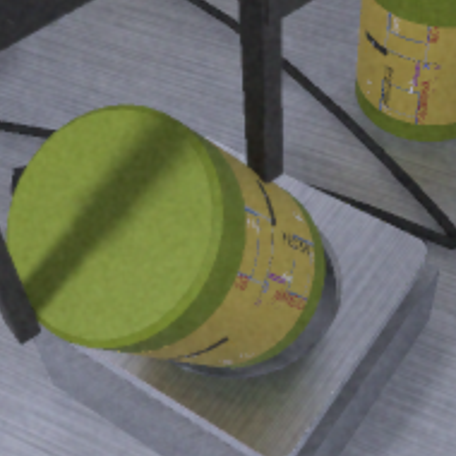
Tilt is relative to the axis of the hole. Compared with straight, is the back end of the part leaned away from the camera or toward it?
Toward the camera
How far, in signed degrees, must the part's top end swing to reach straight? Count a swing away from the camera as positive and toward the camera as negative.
+22.5°
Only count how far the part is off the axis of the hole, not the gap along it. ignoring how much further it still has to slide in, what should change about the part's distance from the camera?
make it farther
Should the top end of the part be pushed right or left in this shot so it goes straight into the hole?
Right.
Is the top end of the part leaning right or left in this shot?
Left.
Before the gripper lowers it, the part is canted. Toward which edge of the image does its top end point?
Left
